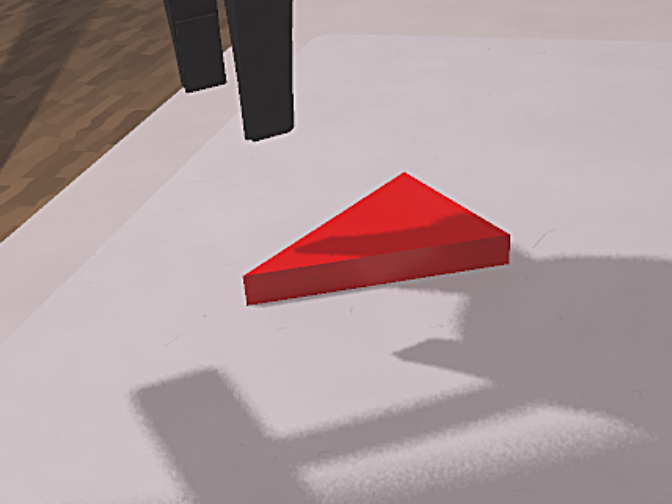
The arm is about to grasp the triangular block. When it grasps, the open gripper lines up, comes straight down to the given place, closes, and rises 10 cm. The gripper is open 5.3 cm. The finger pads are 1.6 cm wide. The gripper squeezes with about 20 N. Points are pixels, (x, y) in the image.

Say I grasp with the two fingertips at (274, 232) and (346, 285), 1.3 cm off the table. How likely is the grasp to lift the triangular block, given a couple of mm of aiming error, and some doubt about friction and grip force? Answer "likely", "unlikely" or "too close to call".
too close to call
